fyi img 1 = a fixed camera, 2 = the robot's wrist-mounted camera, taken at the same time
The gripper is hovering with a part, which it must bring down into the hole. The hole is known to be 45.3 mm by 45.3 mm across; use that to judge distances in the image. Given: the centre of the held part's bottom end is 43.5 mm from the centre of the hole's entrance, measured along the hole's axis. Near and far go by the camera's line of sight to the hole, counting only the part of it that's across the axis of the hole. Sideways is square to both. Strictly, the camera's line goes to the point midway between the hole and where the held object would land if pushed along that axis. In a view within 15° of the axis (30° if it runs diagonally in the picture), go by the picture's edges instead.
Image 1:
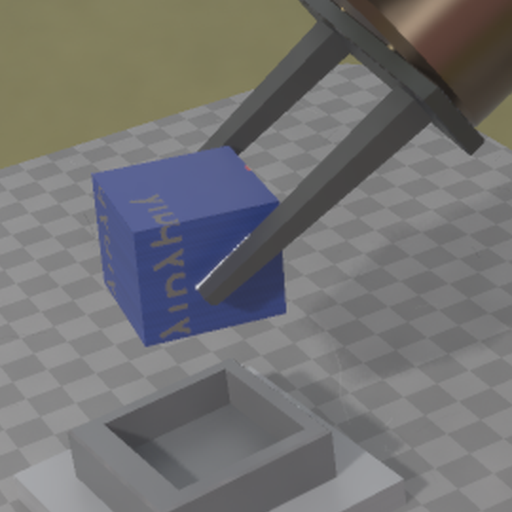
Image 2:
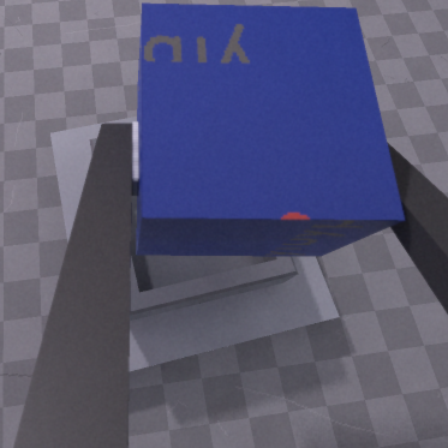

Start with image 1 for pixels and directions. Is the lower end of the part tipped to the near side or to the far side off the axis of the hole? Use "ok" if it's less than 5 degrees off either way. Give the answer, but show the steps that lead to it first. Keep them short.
If it were straight, the part would be seen about 60° from end-on
It's seen about 61° from end-on
Its top leans 61 - 60 = 1° to the far side, so its lower end points to the near side
Answer: ok

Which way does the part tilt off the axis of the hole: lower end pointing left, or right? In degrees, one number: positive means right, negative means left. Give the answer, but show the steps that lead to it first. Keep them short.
Lower end at (193, 297)
30 mm back along its center line: (185, 207)
If it were straight, that would be at (180, 209)
The difference has a component of 5.3 px right
At about 3.47 px/mm, that's 5.3 / 3.47 = 1.5 mm
Its top leans asin(1.5 / 30) = 3° that way, so its lower end points left
Answer: -3

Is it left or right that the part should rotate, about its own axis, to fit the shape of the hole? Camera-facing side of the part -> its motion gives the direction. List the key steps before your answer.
Across its lower end, its midline runs from (124, 313) to (260, 282)
Matched to the hole, that would run from (130, 320) to (253, 275)
So it's rolled about 13° left
Answer: Right

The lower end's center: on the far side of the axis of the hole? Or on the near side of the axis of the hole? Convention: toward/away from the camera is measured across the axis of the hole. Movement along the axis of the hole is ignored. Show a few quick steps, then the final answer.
Image 1: lower end at (193, 297), hole at (203, 426)
Image 2: lower end at (222, 168), hole at (189, 207)
Let g be the gap along the axis, d the offset away from image 1's camera, and s the offset to the right in image 1
s ≈ 2.9 mm
In image 1 it looks 38.1 mm out along the axis: 0.83 g + 0.56 d = 38.1
In image 2 it looks 4.3 mm across the axis (right is positive): 0.99 d + 0.13 s = 4.3
Solving: g = 43.2 mm, d = 4.0 mm
Answer: Far side
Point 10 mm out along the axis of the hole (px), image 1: (199, 399)
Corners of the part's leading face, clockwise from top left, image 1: (104, 282), (236, 252), (286, 313), (145, 347)
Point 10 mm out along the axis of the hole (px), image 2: (193, 197)
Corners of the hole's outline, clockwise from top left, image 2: (110, 160), (232, 135), (277, 259), (139, 292)
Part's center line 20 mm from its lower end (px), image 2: (240, 137)
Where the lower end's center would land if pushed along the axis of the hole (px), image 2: (199, 218)
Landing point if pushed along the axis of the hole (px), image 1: (211, 417)

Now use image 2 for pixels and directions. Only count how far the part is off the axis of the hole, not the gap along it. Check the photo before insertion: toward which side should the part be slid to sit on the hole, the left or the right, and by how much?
The left, 4.4 mm

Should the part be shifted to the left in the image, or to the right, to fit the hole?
It should be shifted to the left.

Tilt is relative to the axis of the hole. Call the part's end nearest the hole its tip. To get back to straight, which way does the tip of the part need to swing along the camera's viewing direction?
Toward the camera
